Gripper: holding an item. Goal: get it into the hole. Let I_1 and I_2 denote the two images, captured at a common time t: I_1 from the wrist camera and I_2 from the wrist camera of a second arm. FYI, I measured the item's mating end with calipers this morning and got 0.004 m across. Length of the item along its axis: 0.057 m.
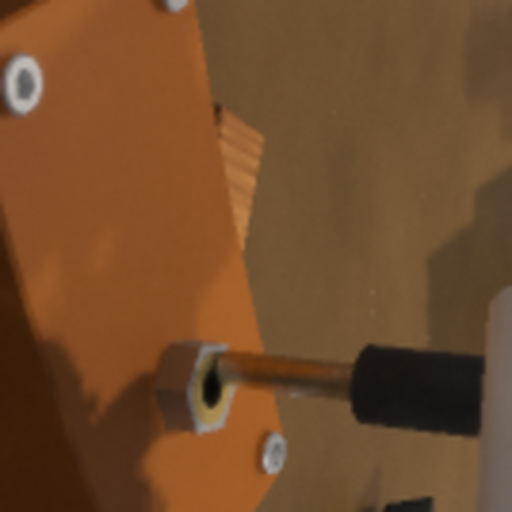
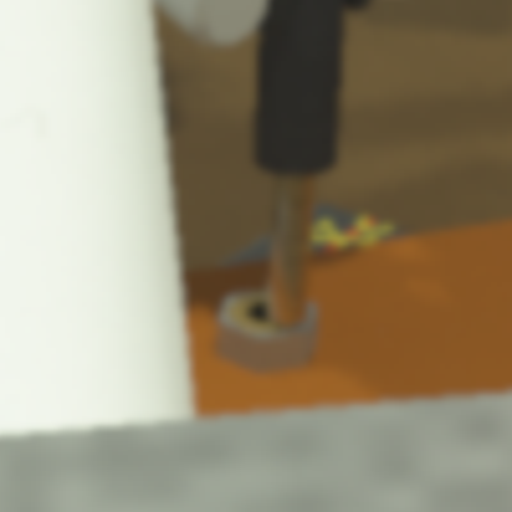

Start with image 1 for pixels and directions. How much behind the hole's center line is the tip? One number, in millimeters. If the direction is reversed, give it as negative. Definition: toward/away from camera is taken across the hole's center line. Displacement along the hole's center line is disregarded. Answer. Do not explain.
+1.2
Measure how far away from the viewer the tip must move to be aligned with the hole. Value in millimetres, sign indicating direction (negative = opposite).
-1.2
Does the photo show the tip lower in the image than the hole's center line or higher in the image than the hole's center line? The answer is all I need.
Higher
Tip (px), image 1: (221,367)
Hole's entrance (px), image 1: (212,388)
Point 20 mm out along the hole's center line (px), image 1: (377,410)
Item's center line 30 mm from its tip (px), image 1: (474,396)
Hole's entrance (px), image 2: (267,313)
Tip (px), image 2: (287,320)
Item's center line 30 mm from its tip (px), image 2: (300,46)
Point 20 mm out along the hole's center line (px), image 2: (273,135)
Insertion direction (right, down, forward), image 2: [0.02, 0.82, 0.57]
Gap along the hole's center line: 0.2 mm
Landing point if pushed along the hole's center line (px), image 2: (287,322)
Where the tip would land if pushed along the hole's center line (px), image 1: (220,366)
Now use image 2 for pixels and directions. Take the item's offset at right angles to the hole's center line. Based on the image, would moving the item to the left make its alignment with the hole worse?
No
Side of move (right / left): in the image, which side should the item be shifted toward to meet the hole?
Left
